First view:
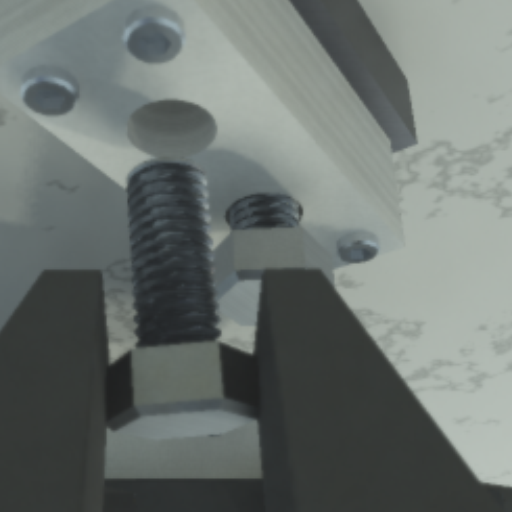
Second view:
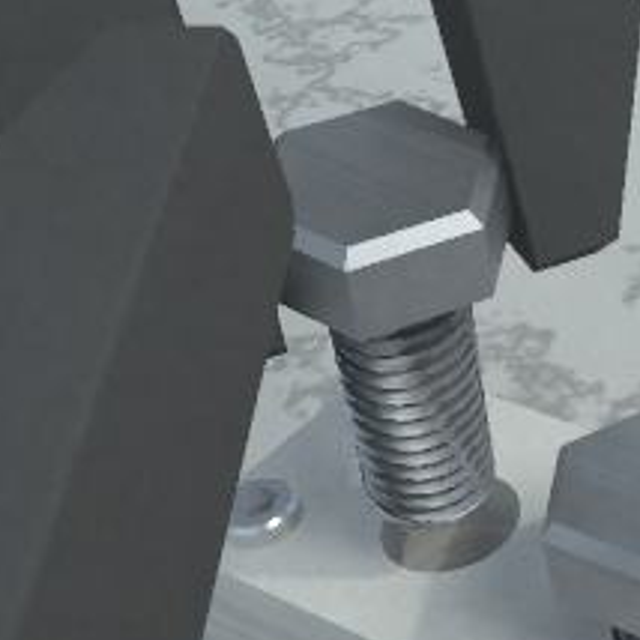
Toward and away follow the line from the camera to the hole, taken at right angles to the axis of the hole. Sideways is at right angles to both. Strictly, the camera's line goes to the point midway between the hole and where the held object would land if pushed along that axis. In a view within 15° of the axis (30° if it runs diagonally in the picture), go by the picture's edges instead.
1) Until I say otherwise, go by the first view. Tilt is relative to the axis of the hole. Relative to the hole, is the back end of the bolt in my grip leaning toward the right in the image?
Yes
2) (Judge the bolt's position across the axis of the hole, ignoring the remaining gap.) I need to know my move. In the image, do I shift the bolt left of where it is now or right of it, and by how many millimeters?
Right of it, 0.7 mm
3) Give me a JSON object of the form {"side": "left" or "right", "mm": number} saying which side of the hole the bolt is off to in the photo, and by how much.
{"side": "left", "mm": 0.7}
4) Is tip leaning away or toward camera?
toward
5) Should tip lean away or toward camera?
away
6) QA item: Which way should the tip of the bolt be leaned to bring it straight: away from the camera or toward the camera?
The tip should be leaned 7° away from the camera.
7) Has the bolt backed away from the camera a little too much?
Yes
